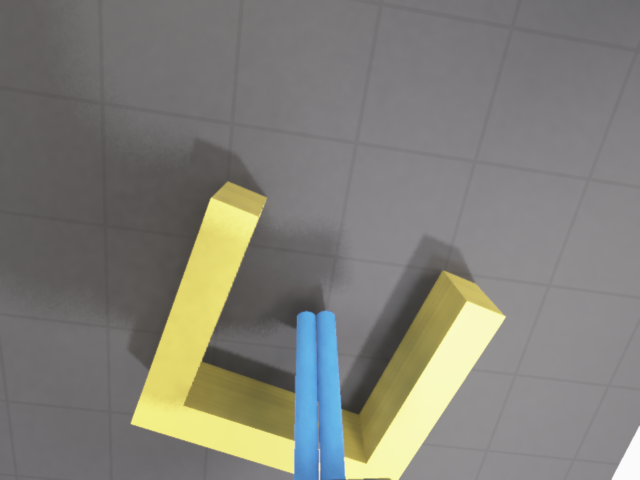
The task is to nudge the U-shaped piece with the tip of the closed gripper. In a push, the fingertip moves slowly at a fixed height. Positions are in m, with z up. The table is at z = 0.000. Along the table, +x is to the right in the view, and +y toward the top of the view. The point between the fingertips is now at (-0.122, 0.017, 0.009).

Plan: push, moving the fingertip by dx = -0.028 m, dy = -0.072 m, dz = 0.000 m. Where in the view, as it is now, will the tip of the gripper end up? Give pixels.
(250, 476)

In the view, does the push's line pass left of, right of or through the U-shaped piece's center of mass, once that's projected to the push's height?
Through it

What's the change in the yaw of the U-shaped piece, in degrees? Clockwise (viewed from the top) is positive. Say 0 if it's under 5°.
0

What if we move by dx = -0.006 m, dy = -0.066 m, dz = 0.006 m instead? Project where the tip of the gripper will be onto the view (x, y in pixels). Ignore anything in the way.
(301, 478)
